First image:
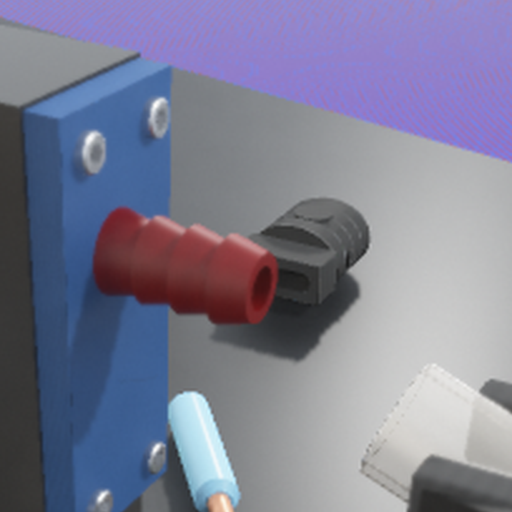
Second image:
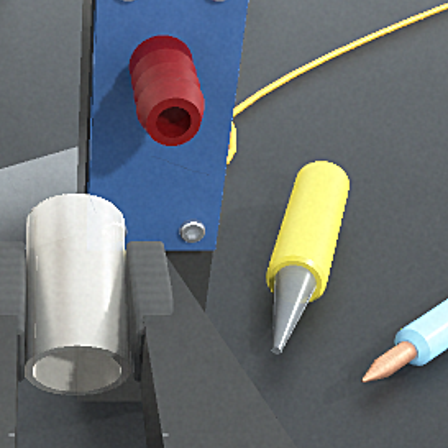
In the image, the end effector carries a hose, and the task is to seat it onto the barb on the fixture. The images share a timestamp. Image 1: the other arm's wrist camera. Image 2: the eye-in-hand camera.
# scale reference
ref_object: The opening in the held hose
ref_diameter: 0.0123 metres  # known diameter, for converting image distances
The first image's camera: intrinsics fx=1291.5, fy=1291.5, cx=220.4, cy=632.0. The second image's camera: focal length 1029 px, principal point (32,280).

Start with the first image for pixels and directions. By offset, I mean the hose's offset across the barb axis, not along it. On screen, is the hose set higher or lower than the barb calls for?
lower

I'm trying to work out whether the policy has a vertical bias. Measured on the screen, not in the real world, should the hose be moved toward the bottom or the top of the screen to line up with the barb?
Top

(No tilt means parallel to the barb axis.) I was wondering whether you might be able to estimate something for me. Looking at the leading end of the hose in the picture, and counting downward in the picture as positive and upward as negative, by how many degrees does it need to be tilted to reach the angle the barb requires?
+17.8°

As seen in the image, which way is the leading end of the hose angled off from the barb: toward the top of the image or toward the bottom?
top

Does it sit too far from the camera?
No.

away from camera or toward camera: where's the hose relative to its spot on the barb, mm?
toward camera, 14 mm

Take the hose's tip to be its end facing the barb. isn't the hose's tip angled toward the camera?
yes
